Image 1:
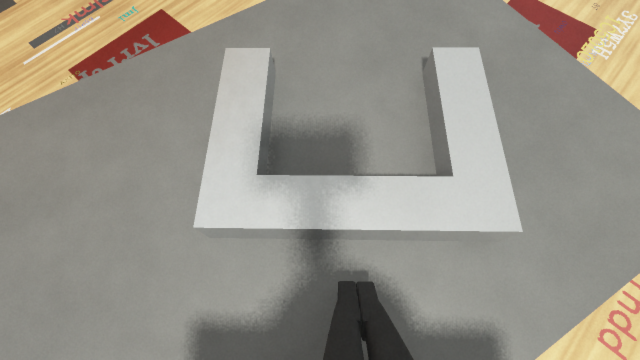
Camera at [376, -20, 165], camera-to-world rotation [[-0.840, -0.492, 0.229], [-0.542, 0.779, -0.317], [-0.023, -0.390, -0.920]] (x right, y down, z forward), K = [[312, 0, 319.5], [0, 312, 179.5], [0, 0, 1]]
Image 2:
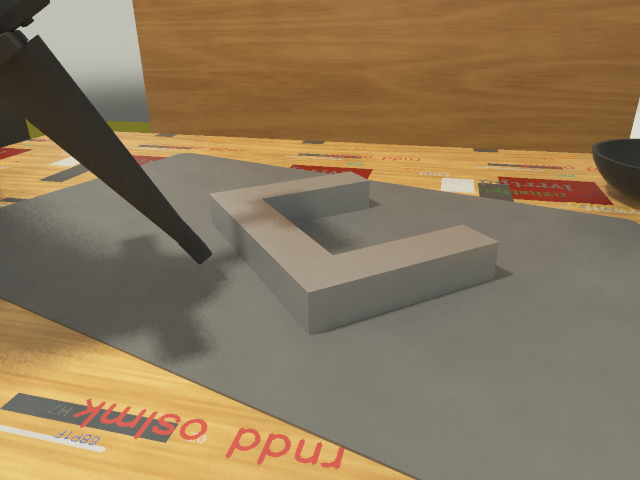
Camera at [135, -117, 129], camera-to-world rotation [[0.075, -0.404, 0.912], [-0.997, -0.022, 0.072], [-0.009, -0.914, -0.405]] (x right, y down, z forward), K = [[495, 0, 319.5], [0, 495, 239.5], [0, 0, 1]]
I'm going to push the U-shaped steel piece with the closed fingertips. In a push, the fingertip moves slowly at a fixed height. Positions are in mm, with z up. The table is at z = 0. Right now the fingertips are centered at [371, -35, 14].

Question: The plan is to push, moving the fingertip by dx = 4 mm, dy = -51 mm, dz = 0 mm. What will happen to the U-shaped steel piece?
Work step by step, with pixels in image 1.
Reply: The push goes from [355, 290] to [399, 196].
In image 1, it goes mostly up.
The center of mass is at [351, 157].
The push's line passes right of the center of mass.
Pushing up, right of the center of mass, turns it counterclockwise.
Answer: It slides, and turns counterclockwise by about 10° (seen from above).

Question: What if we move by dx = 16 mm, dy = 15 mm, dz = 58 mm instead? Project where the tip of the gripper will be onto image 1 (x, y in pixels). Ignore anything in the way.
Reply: [296, 293]

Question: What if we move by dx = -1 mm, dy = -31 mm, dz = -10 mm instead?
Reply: [386, 238]

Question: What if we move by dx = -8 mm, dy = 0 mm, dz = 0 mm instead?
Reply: [371, 300]

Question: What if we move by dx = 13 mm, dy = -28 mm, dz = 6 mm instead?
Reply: [362, 220]
